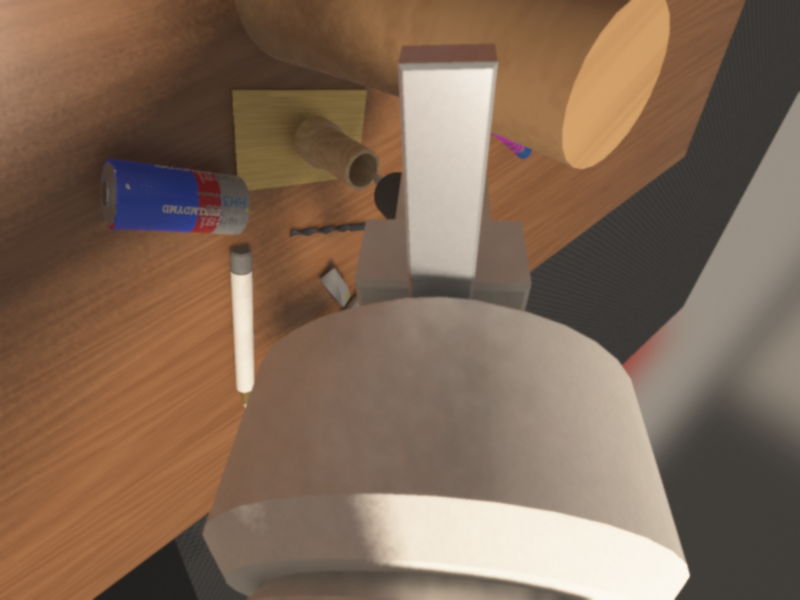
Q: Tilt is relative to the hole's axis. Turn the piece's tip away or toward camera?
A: toward
